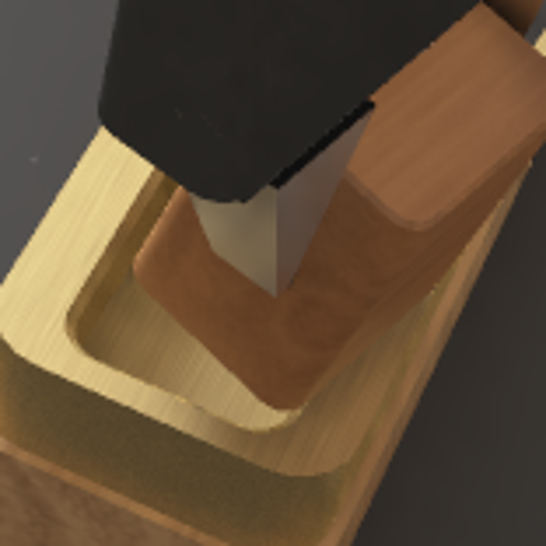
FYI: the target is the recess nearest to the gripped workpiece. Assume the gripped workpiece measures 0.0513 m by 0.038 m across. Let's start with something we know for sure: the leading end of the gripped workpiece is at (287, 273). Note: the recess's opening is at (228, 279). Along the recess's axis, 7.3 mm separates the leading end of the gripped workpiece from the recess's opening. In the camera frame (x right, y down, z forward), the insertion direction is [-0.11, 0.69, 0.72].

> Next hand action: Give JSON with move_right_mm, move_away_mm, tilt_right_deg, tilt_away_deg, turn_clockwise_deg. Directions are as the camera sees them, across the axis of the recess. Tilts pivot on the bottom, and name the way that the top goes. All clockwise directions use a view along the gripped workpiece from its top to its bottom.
{"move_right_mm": -9.6, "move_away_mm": 1.2, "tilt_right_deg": -12, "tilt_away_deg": 0, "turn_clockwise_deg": -16}
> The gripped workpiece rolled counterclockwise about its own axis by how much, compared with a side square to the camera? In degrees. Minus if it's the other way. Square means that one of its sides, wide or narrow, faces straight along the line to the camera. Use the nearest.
-11.9
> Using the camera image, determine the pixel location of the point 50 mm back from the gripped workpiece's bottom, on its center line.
(403, 102)
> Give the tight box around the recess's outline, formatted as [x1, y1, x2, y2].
[64, 138, 385, 433]
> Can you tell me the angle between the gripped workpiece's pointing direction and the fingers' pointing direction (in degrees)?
12.0°
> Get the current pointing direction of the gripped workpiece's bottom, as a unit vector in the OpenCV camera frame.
[-0.30, 0.62, 0.72]
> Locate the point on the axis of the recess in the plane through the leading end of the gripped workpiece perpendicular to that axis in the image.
(235, 253)
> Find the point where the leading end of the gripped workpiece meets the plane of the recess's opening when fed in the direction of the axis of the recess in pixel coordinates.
(280, 299)
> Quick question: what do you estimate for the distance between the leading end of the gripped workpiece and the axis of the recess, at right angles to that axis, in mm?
9.7 mm
